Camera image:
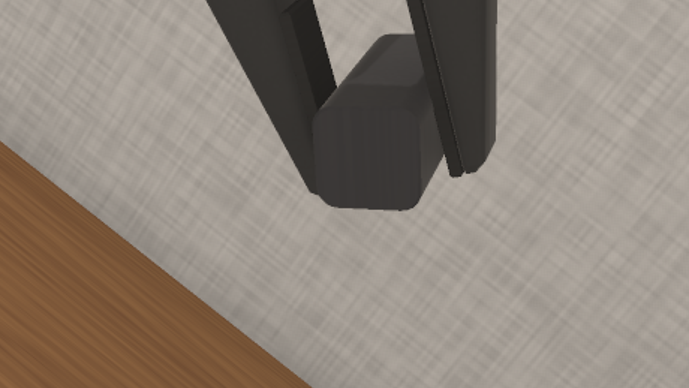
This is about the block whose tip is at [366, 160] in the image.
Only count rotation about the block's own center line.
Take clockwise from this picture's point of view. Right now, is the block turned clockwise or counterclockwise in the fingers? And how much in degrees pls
clockwise, 13°

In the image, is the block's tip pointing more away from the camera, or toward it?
toward

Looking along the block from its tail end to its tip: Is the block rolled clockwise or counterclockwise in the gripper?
counterclockwise
